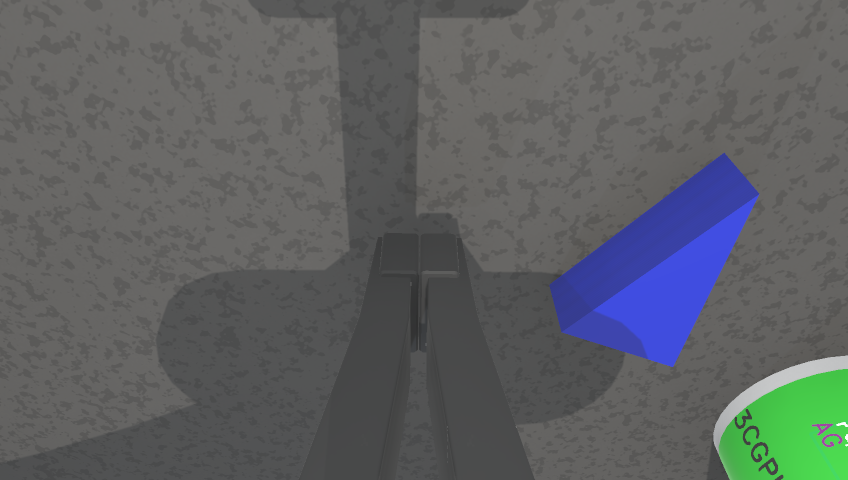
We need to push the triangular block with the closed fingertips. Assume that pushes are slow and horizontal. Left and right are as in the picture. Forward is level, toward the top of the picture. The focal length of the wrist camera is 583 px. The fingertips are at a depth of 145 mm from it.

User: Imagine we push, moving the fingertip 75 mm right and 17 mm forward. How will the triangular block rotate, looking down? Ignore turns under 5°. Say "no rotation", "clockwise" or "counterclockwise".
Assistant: clockwise

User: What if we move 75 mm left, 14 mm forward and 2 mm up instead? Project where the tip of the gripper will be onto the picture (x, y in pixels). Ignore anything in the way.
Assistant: (96, 232)
